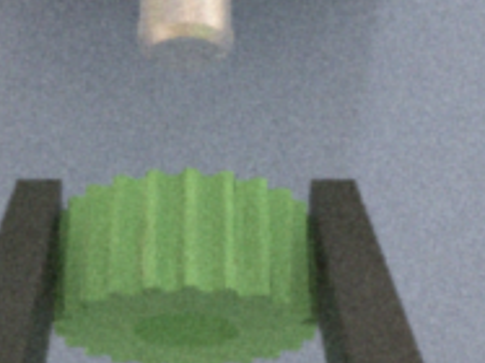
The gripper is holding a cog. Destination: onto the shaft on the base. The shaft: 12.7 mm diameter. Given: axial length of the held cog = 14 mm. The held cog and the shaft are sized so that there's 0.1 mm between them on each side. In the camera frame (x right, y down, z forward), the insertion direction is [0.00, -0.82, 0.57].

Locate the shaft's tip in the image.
(185, 54)

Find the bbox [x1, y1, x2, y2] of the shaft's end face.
[149, 36, 221, 71]

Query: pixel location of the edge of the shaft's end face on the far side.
(185, 71)

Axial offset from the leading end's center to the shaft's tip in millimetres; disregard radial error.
23.7 mm

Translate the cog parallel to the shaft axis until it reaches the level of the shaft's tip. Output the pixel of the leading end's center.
(186, 54)
